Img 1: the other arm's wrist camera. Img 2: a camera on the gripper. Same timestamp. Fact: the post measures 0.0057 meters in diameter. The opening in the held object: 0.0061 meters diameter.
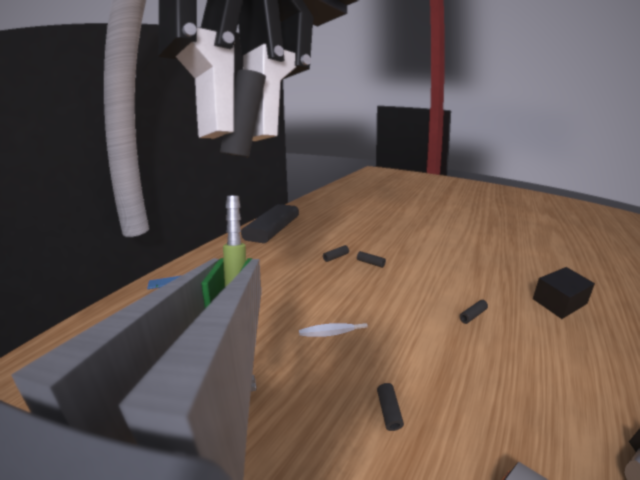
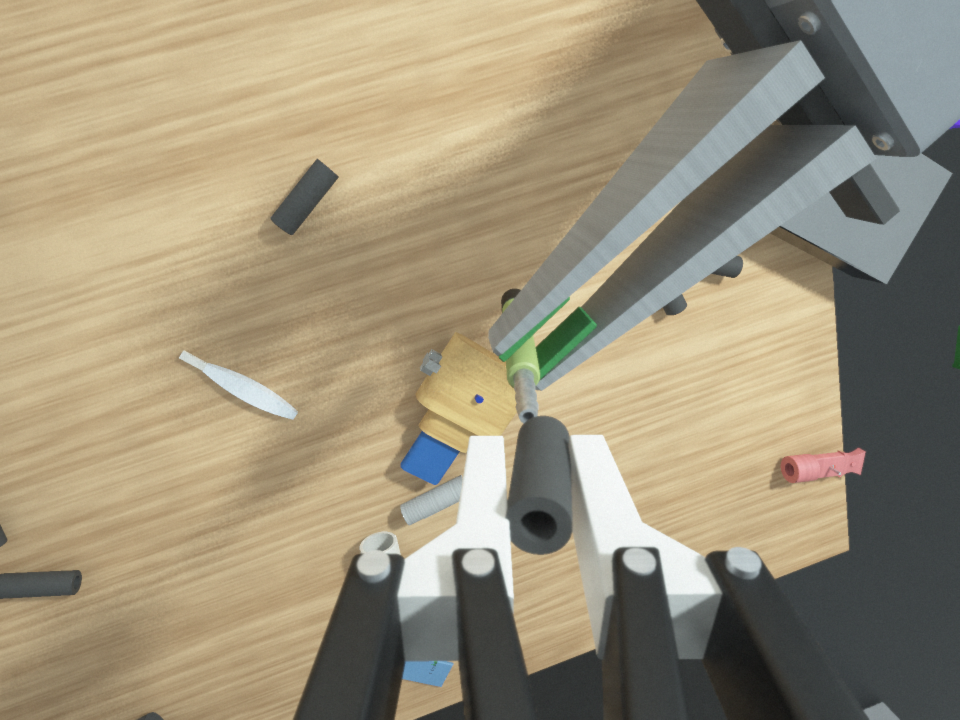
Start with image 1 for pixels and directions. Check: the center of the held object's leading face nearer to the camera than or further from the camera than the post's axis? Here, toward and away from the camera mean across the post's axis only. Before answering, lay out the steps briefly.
Image 1: leading end at (234, 154), post at (232, 196)
Image 2: leading end at (543, 438), post at (528, 416)
Let g be the gap along the axis, d the offset away from image 1's camera, and s the offset to the right in image 1
s ≈ 0.7 mm
In image 1 it looks 15.4 mm out along the axis: 1.0 g + 0.02 d = 15.4
In image 2 it looks 5.0 mm out along the axis: 0.56 g + 0.65 d - 0.52 s = 5.0
Solving: g = 15.5 mm, d = -5.1 mm
So: nearer

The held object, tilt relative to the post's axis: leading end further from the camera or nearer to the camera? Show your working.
Leading end at (234, 154)
30 mm back along its center line: (251, 78)
If it were straight, that would be at (236, 78)
The difference has a component of 1.7 px nearer to the camera
At about 0.82 px/mm, that's 1.7 / 0.82 = 2.1 mm
Its tail end leans asin(2.1 / 30) = 4° that way, so its leading end points further from the camera
So: further

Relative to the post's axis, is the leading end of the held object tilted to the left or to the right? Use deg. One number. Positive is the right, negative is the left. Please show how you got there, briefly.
Leading end at (234, 154)
30 mm back along its center line: (251, 78)
If it were straight, that would be at (236, 78)
The difference has a component of 14.7 px to the right
At about 2.63 px/mm, that's 14.7 / 2.63 = 5.6 mm
Its tail end leans asin(5.6 / 30) = 11° that way, so its leading end points to the left
So: -11
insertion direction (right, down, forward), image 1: [0.00, 0.99, 0.15]
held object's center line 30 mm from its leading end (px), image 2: (538, 520)
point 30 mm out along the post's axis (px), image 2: (538, 502)
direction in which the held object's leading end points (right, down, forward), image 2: [0.13, -0.33, 0.94]
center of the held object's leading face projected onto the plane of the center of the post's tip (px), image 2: (537, 400)
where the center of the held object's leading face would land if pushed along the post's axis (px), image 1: (234, 196)
